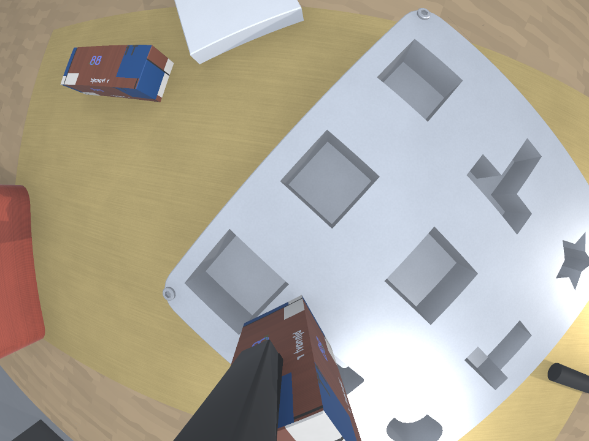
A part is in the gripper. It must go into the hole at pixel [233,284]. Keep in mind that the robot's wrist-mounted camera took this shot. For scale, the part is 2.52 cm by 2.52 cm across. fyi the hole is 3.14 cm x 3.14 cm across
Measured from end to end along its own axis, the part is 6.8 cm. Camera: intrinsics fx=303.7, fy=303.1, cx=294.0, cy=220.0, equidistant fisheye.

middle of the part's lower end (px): (288,335)
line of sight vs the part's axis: 25 degrees
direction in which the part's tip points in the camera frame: [-0.03, -0.06, 1.00]
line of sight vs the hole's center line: 24 degrees
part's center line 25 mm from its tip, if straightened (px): (277,367)
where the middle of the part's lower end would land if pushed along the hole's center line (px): (289,332)
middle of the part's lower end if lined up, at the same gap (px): (231,286)
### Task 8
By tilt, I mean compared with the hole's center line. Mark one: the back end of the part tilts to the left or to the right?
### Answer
right
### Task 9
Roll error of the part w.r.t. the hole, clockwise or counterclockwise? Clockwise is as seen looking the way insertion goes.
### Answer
clockwise
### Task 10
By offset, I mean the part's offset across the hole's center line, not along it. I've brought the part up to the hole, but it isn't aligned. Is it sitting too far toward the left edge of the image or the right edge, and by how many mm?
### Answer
The right edge, 22.1 mm
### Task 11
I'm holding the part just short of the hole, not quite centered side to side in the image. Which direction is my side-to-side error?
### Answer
Rightward.
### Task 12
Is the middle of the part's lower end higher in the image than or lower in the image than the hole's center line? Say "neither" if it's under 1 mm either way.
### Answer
lower
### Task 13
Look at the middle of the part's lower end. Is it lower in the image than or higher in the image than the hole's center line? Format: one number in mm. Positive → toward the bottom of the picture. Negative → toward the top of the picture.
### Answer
19.3
